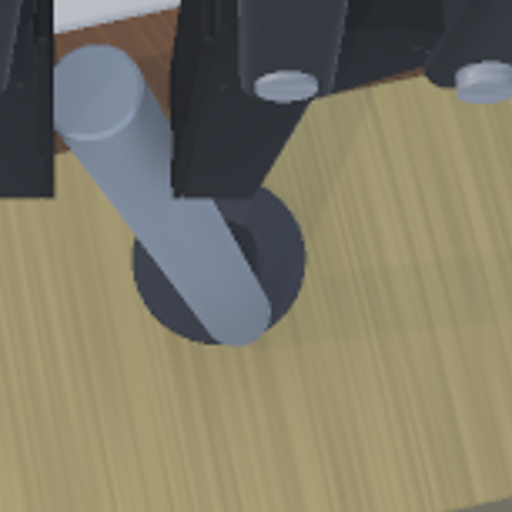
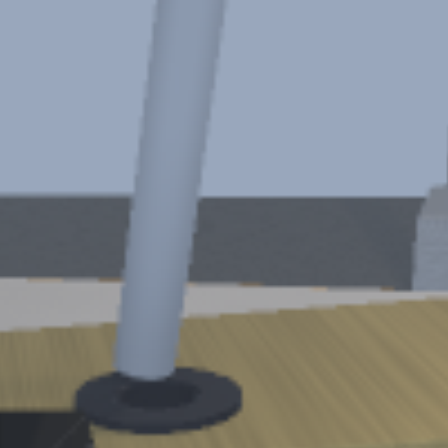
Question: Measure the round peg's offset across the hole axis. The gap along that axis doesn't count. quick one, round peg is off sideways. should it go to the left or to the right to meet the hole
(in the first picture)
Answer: to the left

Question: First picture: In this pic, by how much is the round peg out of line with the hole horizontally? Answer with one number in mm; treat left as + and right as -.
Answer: -2 mm

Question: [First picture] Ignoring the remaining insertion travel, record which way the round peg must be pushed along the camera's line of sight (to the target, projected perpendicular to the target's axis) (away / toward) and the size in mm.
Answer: Away, 9 mm

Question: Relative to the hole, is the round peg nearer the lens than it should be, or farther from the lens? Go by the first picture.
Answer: Nearer

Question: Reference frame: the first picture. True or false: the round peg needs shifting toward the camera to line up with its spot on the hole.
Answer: False

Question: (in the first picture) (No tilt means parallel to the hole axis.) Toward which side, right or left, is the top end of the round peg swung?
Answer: left
